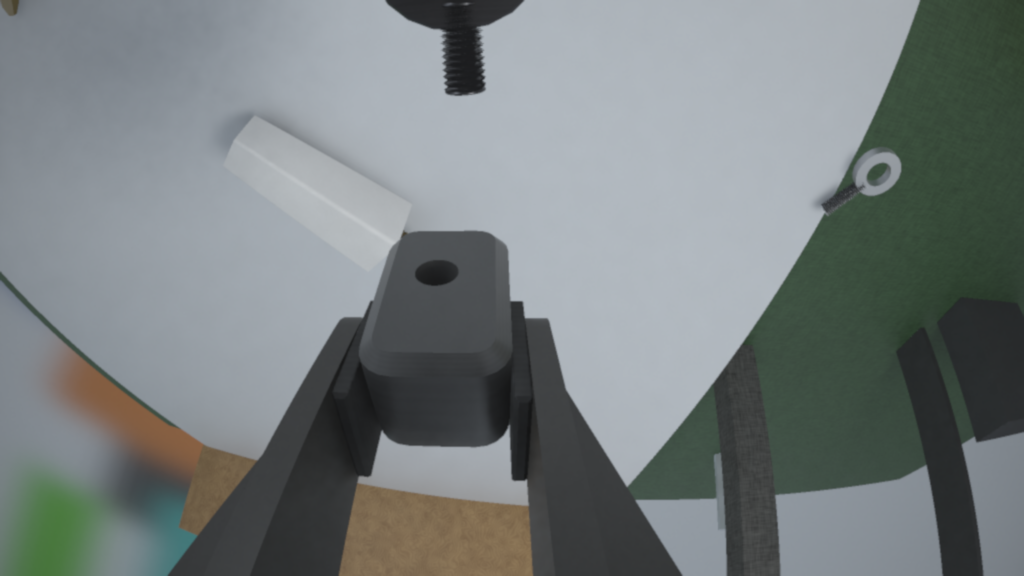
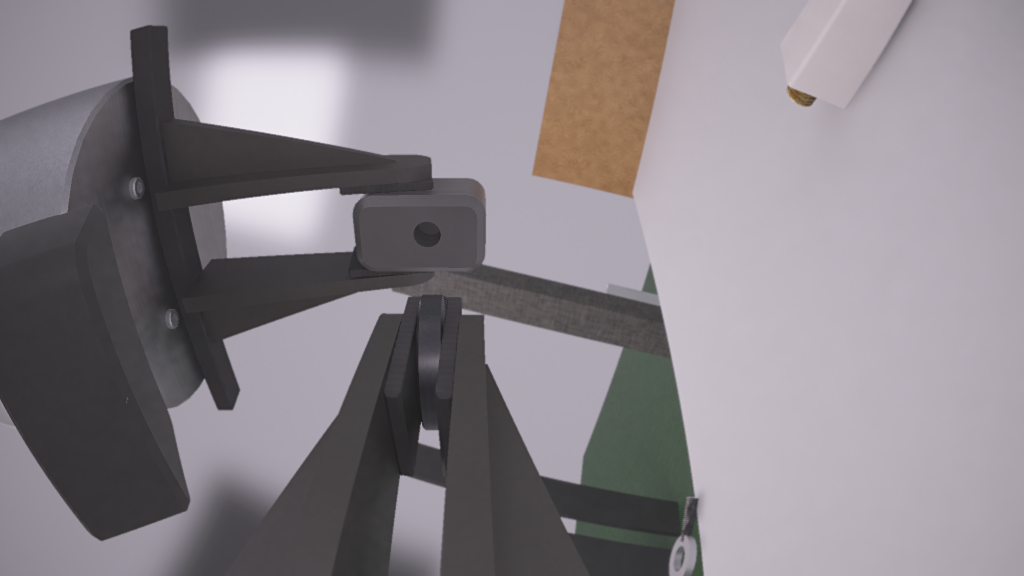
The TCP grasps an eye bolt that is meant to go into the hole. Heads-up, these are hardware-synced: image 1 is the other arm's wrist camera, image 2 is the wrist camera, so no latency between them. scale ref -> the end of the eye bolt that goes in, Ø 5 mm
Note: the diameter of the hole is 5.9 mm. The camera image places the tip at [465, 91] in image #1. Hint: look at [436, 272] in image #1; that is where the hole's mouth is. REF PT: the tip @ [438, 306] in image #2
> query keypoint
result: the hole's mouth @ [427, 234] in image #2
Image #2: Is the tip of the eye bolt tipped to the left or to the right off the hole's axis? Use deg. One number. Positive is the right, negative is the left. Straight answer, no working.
-1.3
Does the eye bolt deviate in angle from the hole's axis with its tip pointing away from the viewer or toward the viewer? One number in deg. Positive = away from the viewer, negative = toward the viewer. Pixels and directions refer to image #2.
3.6
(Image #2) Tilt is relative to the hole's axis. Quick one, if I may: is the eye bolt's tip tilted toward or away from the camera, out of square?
Away
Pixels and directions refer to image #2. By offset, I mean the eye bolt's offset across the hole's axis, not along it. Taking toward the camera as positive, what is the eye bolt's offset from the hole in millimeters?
-3.1 mm
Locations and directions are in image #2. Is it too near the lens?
No
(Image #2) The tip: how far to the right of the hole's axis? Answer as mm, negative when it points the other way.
5.0
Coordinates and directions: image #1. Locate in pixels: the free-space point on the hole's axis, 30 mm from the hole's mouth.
[422, 39]
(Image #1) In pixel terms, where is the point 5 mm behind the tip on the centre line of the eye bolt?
[462, 50]
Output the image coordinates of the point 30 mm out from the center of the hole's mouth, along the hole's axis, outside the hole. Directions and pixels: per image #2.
[407, 306]
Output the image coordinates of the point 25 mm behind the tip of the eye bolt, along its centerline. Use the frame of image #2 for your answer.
[430, 397]
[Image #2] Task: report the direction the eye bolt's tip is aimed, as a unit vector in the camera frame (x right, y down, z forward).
[-0.10, -0.43, 0.90]
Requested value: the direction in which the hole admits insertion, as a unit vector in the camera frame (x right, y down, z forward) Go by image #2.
[-0.06, -0.48, 0.88]
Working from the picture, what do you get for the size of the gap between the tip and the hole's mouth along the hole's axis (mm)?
23.1 mm
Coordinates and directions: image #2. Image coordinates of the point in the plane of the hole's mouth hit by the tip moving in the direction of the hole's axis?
[446, 252]
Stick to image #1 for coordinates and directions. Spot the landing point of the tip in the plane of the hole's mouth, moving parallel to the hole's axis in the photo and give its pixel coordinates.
[469, 254]
